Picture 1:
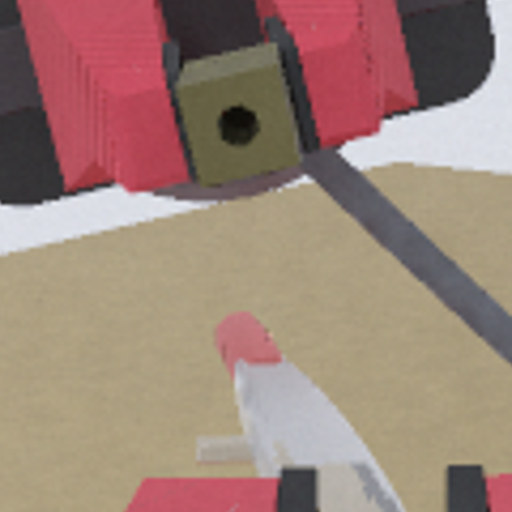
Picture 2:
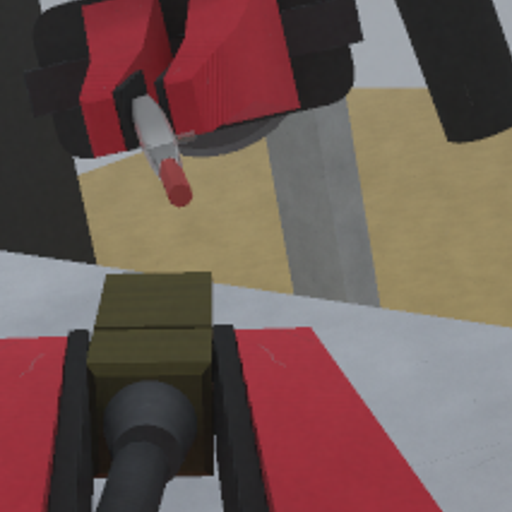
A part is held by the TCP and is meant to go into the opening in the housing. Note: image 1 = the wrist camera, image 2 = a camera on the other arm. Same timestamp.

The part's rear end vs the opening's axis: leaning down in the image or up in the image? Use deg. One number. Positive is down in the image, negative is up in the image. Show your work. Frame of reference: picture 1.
Tip at [239, 335]
30 mm back along its center line: [292, 428]
If it were straight, that would be at [231, 438]
The difference has a component of 9.3 px up in the image
At about 15.81 px/mm, that's 9.3 / 15.81 = 0.6 mm
Its rear end leans asin(0.6 / 30) = 1° that way, so its tip points down in the image
=> -1
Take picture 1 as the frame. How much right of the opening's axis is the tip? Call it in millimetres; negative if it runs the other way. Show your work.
Tip at [239, 335], opening at [238, 126]
Gap along the axis ≈ 70.0 mm
Pushed straight in, it lands at [250, 187]
Its miss has a component of 12.1 px right
Scale that way ≈ 10.07 px/mm
Offset = 12.1 / 10.07 = 1.2 mm
=> 1.2
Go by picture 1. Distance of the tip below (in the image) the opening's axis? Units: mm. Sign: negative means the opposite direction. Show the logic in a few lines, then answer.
Tip at [239, 335], opening at [238, 126]
Gap along the axis ≈ 70.0 mm
Pushed straight in, it lands at [250, 187]
Its miss has a component of 60.9 px down in the image
Scale that way ≈ 10.0 px/mm
Offset = 60.9 / 10.0 = 6.1 mm
=> 6.1
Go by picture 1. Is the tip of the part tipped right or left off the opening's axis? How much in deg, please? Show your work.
Tip at [239, 335]
30 mm back along its center line: [292, 428]
If it were straight, that would be at [231, 438]
The difference has a component of 60.8 px right
At about 16.32 px/mm, that's 60.8 / 16.32 = 3.7 mm
Its rear end leans asin(3.7 / 30) = 7° that way, so its tip points left
=> 7° left
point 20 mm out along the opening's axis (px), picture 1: [234, 155]
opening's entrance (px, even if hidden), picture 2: [160, 322]
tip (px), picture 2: [180, 195]
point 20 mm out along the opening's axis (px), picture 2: [167, 259]
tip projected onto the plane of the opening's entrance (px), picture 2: [164, 381]
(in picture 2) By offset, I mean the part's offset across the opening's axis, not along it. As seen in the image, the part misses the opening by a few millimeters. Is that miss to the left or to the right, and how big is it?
To the right, 1.0 mm
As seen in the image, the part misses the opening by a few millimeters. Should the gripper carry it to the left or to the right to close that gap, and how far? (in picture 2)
To the left, 1.0 mm
